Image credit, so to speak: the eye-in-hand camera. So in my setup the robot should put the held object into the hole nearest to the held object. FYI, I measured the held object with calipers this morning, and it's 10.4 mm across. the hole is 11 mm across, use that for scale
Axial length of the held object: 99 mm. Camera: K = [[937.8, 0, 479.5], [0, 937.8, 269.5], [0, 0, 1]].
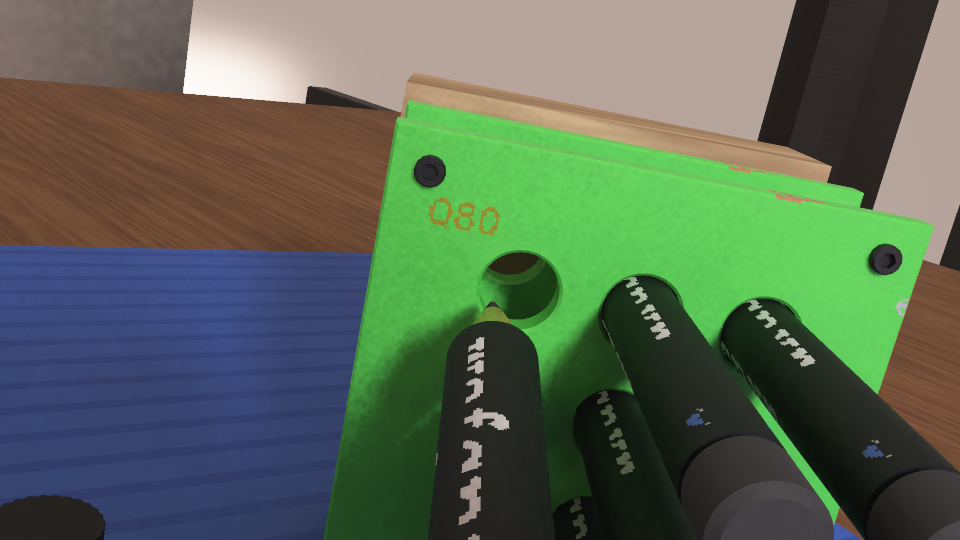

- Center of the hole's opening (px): (519, 292)
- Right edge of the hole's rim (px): (559, 286)
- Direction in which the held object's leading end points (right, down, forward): [0.01, -0.37, 0.93]
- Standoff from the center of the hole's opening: 6.5 mm
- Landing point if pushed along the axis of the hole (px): (491, 290)
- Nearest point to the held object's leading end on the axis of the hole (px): (522, 306)
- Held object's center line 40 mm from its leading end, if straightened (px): (504, 445)

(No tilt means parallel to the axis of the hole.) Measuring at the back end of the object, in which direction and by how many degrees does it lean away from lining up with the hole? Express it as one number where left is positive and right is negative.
+2°

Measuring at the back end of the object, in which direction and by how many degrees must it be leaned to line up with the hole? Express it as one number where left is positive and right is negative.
-2°

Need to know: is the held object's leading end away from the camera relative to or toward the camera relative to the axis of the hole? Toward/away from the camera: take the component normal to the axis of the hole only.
Toward

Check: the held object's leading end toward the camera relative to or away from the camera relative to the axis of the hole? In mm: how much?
Toward, 0.8 mm

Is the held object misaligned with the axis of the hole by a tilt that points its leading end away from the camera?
No

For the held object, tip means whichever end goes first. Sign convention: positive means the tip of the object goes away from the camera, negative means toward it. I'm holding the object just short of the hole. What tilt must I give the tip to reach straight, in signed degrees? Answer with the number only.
6
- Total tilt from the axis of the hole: 6°
